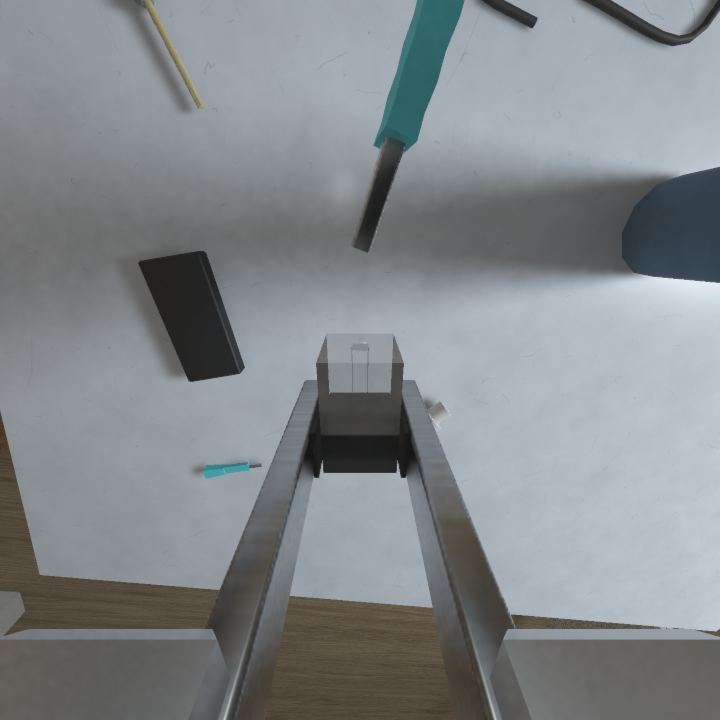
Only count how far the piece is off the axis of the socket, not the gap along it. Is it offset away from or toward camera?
Toward
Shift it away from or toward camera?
Away
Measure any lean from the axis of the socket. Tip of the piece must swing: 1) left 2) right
2
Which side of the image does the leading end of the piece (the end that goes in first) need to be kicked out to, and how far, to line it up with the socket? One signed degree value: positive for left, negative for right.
-19°
